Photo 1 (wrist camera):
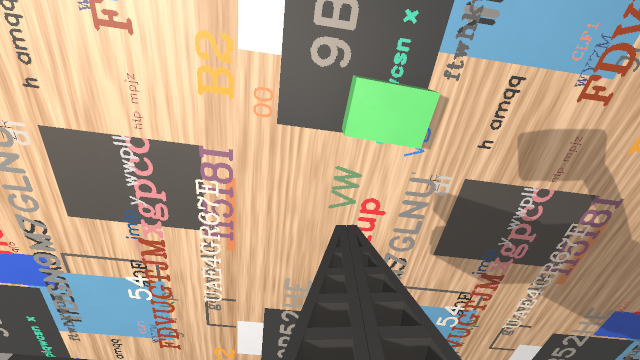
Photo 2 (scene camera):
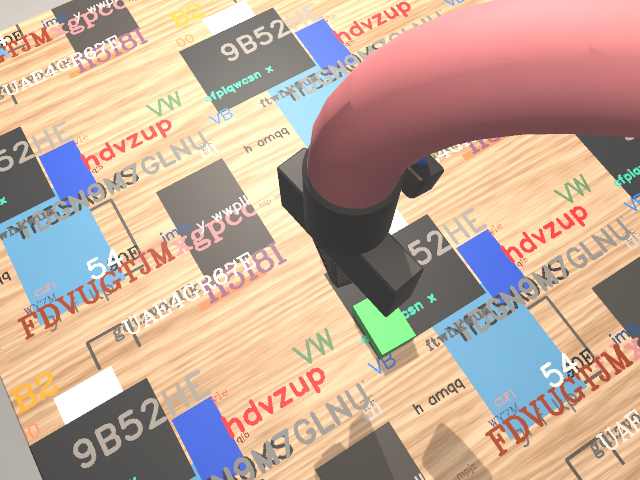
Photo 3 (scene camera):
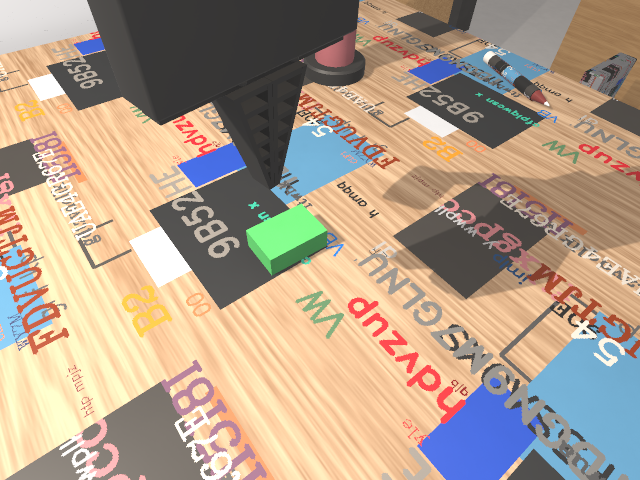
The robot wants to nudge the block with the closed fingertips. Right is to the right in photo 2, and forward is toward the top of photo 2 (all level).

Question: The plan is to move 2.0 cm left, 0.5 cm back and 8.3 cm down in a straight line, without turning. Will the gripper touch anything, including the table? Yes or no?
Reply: No
